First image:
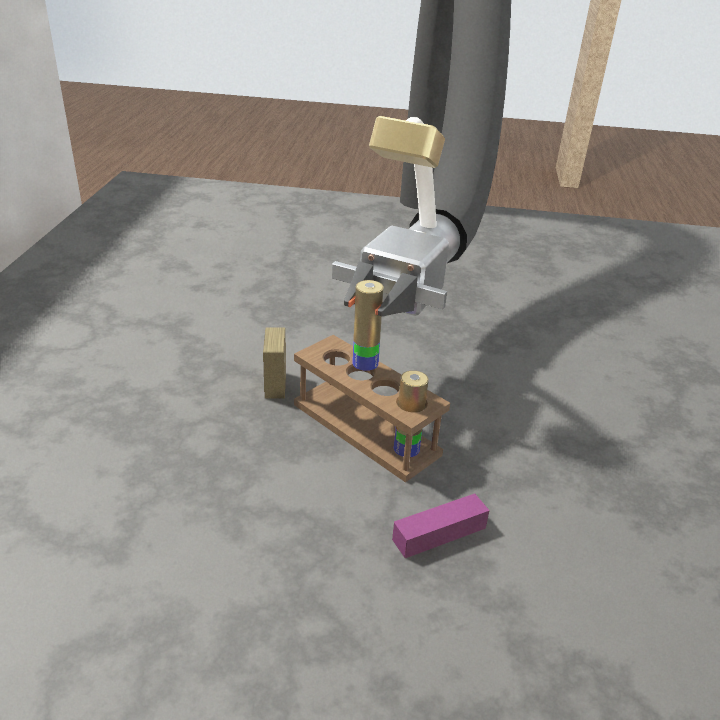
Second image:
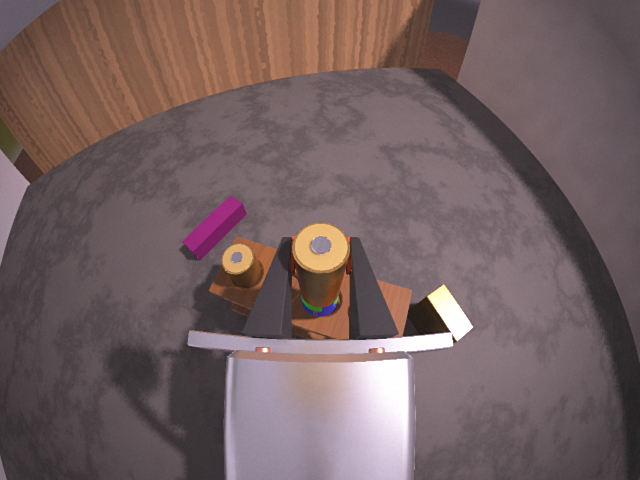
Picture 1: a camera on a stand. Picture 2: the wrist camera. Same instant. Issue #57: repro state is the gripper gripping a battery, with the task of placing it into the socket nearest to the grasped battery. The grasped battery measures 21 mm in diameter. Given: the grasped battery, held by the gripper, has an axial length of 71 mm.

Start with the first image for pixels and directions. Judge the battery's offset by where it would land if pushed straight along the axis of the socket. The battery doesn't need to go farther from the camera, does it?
No, it doesn't.
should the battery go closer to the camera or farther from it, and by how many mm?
closer to the camera, 1.5 mm
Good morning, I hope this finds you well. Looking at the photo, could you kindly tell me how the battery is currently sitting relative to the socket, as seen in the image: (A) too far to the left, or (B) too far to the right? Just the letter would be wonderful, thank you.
B
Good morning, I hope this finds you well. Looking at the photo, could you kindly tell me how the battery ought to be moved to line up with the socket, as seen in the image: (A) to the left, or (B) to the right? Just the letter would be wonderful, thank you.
A
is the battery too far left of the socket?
no
